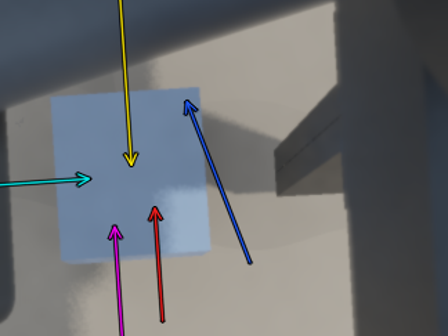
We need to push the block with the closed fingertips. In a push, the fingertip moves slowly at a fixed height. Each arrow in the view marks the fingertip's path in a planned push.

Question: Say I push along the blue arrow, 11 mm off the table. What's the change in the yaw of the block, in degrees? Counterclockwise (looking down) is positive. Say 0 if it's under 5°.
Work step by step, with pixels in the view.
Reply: The push goes from [250, 262] to [186, 101].
In the view, it goes mostly up.
The center of mass is at [131, 181].
The push's line passes right of the center of mass.
Pushing up, right of the center of mass, turns it counterclockwise.
Answer: 12
